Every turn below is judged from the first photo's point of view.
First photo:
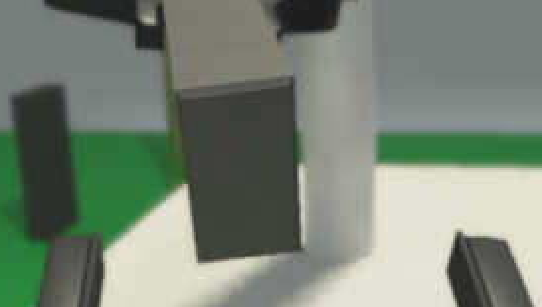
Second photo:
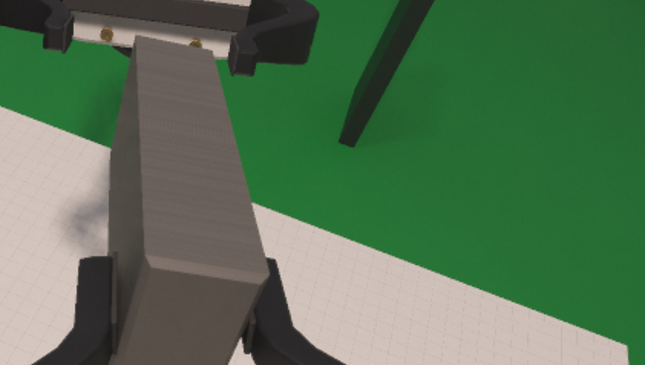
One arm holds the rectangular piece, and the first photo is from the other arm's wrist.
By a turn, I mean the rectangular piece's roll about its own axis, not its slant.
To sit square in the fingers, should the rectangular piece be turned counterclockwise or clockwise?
clockwise

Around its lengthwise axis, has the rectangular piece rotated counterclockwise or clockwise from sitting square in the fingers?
counterclockwise
